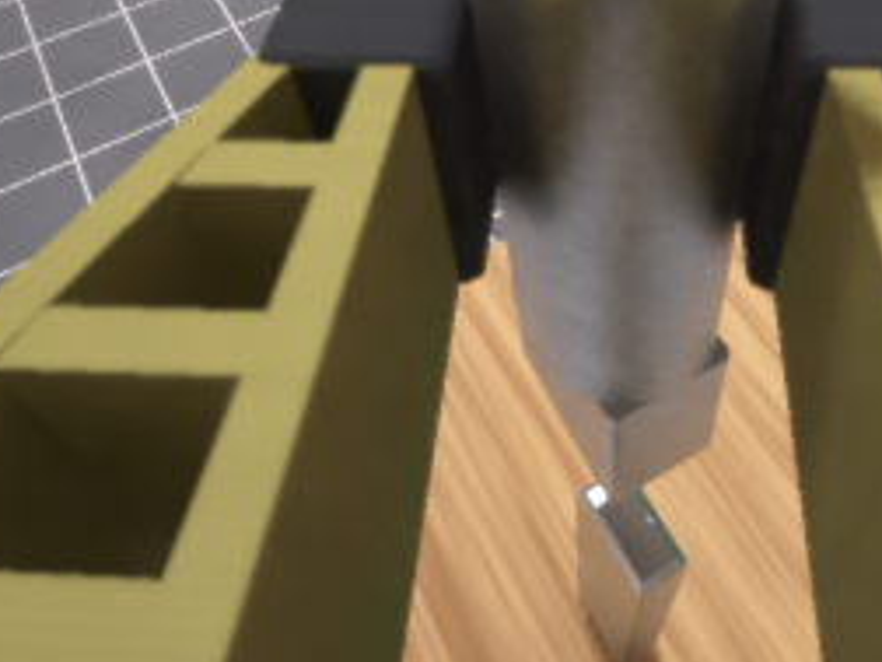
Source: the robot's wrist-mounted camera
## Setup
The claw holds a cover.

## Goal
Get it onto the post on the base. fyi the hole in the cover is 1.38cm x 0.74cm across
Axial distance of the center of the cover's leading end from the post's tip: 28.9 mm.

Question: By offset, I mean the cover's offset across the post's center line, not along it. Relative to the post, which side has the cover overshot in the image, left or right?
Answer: Left
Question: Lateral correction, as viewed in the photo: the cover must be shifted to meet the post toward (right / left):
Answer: Right
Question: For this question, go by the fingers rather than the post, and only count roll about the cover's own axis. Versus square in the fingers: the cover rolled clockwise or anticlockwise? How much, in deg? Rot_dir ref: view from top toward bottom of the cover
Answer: Anticlockwise, 31.8°
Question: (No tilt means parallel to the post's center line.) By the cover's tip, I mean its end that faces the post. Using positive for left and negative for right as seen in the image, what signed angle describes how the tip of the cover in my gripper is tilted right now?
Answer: -2.1°
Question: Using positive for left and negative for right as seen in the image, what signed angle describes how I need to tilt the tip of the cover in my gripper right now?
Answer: 2.1°
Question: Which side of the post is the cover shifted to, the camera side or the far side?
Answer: The far side, 3.6 mm.
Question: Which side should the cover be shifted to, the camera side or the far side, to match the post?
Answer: The camera side, 3.6 mm.
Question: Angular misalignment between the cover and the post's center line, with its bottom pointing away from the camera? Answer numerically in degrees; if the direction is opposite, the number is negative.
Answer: -4.0
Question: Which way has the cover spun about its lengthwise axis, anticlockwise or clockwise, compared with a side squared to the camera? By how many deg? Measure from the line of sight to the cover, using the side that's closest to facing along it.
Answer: Anticlockwise, 31.8°
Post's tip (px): (631, 525)
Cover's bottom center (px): (613, 394)
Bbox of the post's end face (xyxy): [588, 471, 676, 583]
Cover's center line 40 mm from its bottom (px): (616, 92)
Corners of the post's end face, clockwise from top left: (588, 493), (622, 471), (676, 558), (641, 583)
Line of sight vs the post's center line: 14.7°
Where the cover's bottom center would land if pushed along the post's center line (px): (605, 487)
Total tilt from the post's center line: 4.5°
